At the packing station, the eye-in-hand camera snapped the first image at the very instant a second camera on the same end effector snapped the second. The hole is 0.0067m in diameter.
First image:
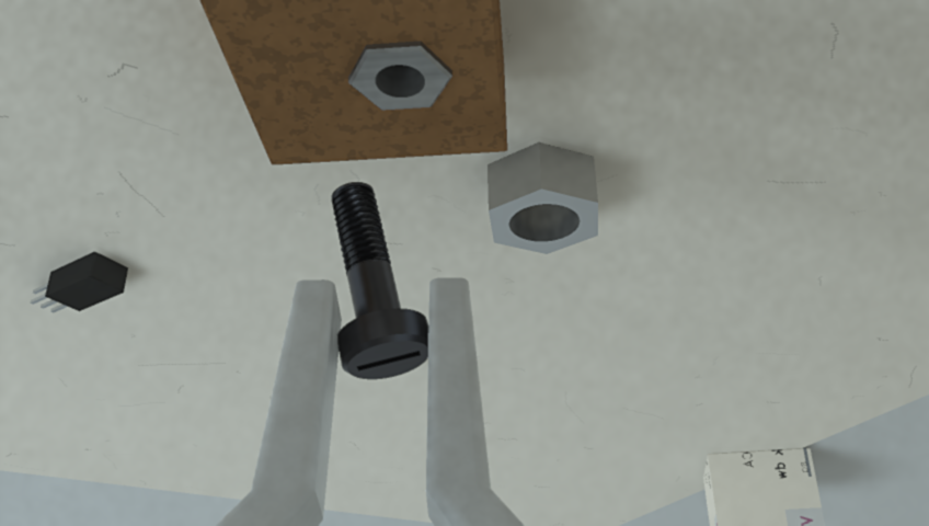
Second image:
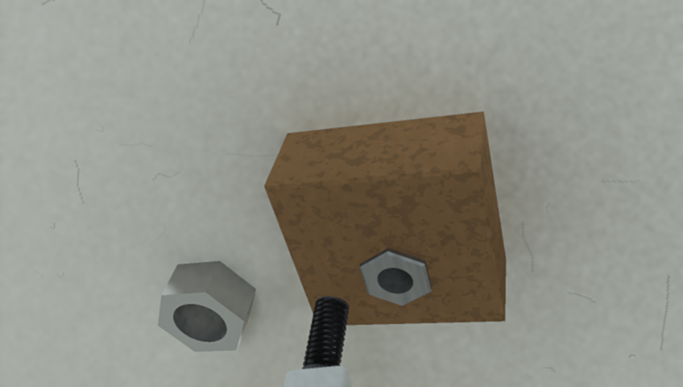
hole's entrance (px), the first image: (400, 81)
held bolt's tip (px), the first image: (352, 193)
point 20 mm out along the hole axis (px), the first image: (396, 208)
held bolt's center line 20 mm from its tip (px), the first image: (381, 325)
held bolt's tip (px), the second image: (332, 304)
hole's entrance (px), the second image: (395, 280)
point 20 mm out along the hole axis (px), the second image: (379, 369)
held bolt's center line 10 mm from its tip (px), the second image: (322, 359)
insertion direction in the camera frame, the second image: [0.19, -0.62, 0.76]
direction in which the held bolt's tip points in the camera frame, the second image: [0.15, -0.78, 0.61]
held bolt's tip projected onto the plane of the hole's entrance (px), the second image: (346, 254)
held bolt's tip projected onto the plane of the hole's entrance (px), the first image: (356, 120)
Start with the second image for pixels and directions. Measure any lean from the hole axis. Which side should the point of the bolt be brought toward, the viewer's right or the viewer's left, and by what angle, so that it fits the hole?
The viewer's right, 3.5°
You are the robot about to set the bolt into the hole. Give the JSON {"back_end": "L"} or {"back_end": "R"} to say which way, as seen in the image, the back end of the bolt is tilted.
{"back_end": "R"}
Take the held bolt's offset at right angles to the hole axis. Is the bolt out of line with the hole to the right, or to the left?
left
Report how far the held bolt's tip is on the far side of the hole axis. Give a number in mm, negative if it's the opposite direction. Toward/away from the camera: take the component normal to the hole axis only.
-3.9
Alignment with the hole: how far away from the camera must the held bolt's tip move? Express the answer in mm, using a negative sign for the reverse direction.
3.9
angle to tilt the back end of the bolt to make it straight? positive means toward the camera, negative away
+12.4°
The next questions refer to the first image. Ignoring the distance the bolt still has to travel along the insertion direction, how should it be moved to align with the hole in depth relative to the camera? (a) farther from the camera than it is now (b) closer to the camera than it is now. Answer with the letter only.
b
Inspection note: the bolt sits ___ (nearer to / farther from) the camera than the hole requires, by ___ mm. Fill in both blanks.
Farther from, 8.8 mm
